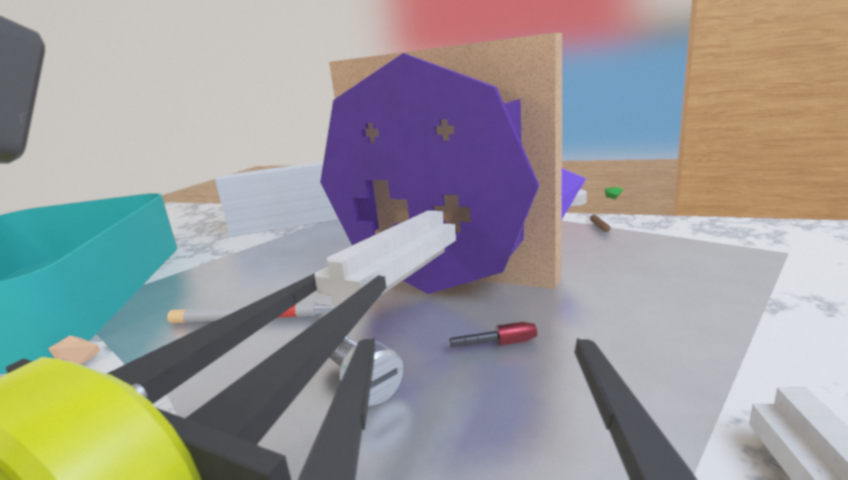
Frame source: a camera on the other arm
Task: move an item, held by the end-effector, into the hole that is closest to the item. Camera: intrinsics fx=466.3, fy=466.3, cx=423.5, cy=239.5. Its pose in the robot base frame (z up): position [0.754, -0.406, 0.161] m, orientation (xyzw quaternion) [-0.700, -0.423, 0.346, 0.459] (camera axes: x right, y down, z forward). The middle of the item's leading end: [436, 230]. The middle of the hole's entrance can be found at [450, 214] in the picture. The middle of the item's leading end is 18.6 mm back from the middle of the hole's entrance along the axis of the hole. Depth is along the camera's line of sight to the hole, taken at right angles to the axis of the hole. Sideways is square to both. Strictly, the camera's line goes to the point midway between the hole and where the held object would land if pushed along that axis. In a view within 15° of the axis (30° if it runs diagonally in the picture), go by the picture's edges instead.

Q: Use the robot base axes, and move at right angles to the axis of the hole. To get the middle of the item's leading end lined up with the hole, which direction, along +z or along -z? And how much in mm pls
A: 5.3 mm +z

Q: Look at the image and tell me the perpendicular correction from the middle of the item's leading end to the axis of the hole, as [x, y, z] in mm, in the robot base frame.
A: [1.9, 1.5, 5.3]

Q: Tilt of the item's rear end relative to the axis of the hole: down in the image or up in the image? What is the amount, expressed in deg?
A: 4° up

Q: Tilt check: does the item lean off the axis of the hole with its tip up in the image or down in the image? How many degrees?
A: 4° down

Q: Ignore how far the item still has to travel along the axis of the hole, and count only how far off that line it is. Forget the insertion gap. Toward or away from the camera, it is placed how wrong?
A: Too far away from the camera

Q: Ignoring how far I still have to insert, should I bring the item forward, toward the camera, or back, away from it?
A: I should bring it forward.

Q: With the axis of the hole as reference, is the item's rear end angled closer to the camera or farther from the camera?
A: closer

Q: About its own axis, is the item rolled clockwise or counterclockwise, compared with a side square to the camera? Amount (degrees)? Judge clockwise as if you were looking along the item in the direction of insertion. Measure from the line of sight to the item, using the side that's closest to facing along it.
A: 30° clockwise

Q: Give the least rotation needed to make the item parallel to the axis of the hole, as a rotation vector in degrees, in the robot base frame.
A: [4, 4, -1]

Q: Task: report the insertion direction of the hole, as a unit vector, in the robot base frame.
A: [-0.63, 0.77, 0.00]
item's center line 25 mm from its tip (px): [420, 240]
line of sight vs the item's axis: 28°
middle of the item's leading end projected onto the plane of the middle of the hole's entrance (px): [448, 222]
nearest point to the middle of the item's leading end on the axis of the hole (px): [439, 223]
